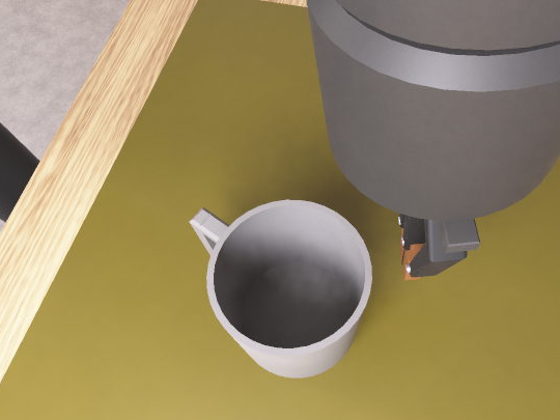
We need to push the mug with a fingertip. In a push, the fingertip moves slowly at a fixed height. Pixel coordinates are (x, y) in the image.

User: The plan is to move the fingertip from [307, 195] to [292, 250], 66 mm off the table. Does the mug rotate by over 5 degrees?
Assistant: No
